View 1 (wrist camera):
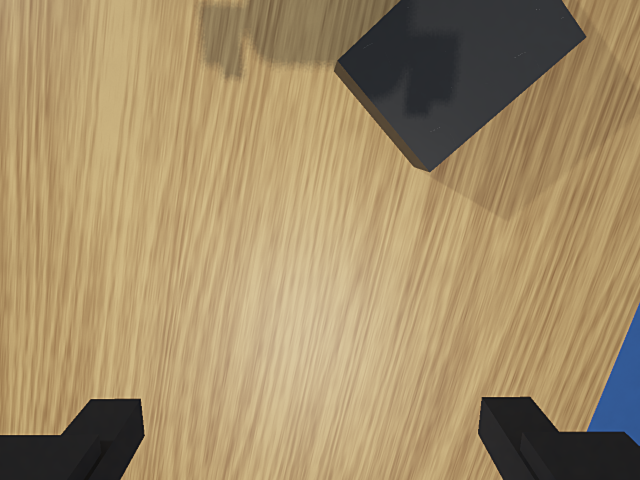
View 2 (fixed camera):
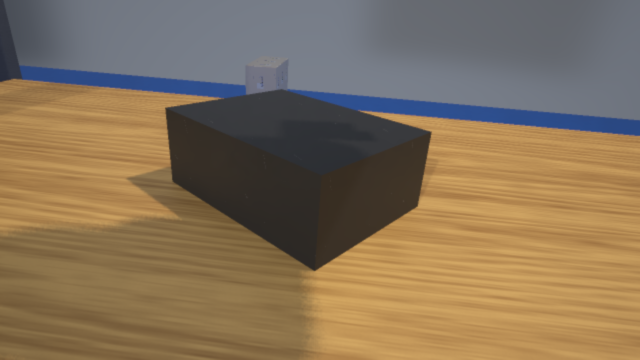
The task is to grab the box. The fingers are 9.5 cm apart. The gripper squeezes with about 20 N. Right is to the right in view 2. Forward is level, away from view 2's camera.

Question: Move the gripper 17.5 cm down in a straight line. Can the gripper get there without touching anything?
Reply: Yes.
